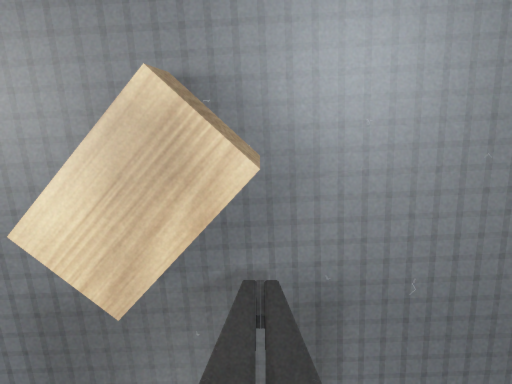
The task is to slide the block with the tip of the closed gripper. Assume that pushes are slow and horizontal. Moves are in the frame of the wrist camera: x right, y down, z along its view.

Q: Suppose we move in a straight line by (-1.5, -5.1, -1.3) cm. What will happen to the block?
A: It slides, and turns counterclockwise by about 25° (seen from above).

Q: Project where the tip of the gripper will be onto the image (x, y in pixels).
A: (222, 162)

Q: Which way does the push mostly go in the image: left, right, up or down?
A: up

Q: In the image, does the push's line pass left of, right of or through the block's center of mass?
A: Right of it

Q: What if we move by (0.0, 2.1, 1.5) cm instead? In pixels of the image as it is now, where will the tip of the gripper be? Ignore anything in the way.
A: (260, 323)

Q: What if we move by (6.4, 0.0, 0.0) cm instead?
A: (411, 286)

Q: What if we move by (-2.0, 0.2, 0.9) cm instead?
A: (215, 285)
